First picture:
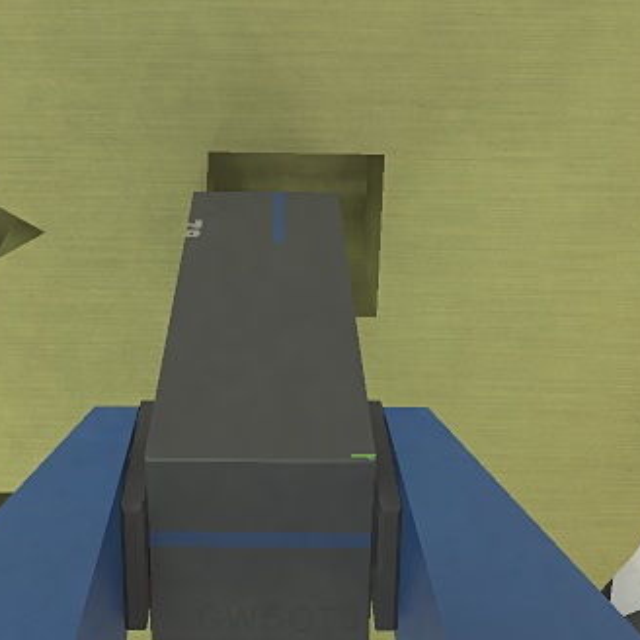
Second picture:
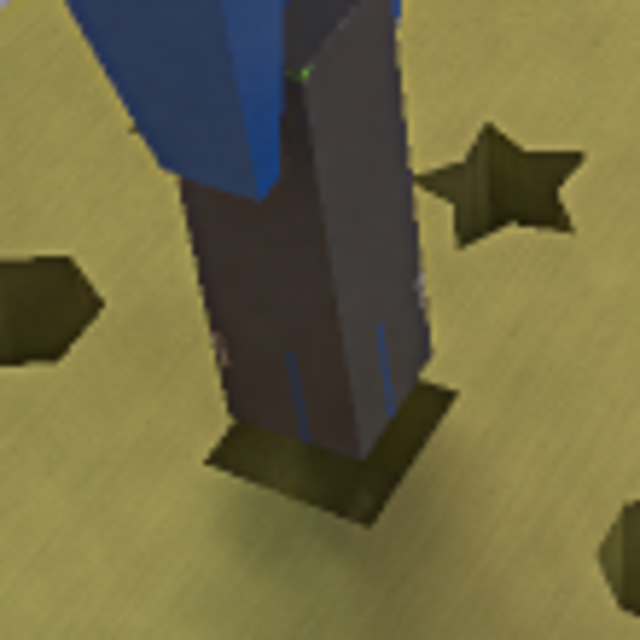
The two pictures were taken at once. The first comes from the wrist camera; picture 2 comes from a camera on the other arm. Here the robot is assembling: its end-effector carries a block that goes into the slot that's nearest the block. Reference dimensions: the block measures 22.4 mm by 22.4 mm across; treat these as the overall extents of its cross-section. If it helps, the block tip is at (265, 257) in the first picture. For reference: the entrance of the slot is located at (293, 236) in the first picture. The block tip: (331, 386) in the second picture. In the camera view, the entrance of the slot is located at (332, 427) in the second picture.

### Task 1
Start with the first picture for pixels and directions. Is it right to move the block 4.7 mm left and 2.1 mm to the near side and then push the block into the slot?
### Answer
Not yet. That move goes the wrong way. Move the block 4.7 mm right and 2.1 mm to the near side. Then slide it straight in.
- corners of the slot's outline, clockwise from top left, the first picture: (207, 151), (384, 154), (376, 316), (207, 314)
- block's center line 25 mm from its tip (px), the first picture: (263, 332)
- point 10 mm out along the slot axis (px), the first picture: (295, 260)
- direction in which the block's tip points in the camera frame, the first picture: [0.02, -0.32, 0.95]
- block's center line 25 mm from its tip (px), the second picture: (311, 264)
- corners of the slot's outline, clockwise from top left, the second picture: (297, 334), (460, 392), (370, 528), (202, 463)
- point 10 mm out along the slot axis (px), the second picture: (326, 383)
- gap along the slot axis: 3.3 mm
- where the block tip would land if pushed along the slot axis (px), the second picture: (333, 401)
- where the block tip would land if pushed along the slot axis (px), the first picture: (265, 249)
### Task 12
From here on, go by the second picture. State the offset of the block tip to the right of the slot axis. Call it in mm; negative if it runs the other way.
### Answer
0.7
